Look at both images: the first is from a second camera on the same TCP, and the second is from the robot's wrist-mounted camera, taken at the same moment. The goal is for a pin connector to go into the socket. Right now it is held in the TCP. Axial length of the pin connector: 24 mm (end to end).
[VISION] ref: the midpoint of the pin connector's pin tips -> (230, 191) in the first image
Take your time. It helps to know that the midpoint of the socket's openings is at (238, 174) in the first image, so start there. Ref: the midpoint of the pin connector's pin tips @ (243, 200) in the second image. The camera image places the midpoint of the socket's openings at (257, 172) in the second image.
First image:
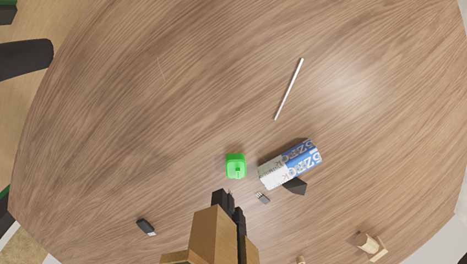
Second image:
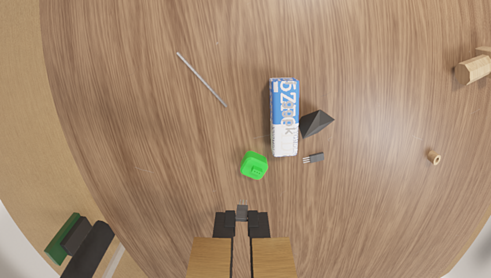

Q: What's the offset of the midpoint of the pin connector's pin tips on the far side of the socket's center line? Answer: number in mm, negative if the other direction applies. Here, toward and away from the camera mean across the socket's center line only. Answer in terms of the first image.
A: -10.2
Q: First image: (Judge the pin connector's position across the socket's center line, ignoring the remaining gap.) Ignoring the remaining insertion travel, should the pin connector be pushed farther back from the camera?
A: Yes.
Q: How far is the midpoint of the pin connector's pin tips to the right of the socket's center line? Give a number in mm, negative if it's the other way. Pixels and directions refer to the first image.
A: -7.9
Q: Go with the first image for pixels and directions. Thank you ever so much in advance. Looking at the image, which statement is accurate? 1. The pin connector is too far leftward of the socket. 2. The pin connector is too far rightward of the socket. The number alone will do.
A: 1
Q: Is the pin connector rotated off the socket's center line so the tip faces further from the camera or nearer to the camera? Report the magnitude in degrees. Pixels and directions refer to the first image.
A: Hard to tell from this view: probably between 20 deg nearer and 40 deg further. I'd look again from closer, or from another side.
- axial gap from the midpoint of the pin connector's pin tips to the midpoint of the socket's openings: 38.4 mm
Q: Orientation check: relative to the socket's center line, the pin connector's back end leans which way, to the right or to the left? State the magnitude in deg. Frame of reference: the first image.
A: Can't tell exactly from this view: somewhere between 10 deg left and 52 deg right. A closer look or another angle would help.
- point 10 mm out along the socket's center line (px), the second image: (257, 178)
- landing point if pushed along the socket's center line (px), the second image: (243, 174)
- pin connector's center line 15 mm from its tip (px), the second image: (242, 212)
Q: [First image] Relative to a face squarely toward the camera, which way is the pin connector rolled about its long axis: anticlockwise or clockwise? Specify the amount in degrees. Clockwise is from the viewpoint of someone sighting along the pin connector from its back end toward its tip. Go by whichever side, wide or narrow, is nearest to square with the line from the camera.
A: Can't tell exactly from this view: probably between 18 deg anticlockwise and 68 deg anticlockwise. I'd look again from closer, or from another side.
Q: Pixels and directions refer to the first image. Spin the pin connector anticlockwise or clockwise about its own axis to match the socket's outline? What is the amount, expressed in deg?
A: Hard to tell from this view: probably between 39 deg clockwise and 2 deg anticlockwise. A closer look or another angle would help.
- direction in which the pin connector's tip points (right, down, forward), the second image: [0.07, -0.38, 0.92]
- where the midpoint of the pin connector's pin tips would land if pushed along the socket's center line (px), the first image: (230, 167)
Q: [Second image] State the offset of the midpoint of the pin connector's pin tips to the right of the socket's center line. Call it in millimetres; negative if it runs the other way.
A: -12.8
